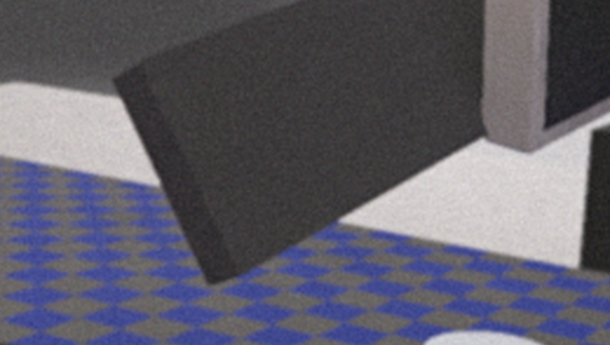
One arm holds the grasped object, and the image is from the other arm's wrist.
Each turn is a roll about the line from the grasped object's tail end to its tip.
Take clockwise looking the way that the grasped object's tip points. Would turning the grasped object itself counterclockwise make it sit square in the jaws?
Yes
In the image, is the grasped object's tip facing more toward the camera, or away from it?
Toward
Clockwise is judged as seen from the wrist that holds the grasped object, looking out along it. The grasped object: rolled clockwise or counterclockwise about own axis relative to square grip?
Clockwise
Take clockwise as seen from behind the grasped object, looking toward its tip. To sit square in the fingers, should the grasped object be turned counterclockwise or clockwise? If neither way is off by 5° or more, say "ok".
Counterclockwise
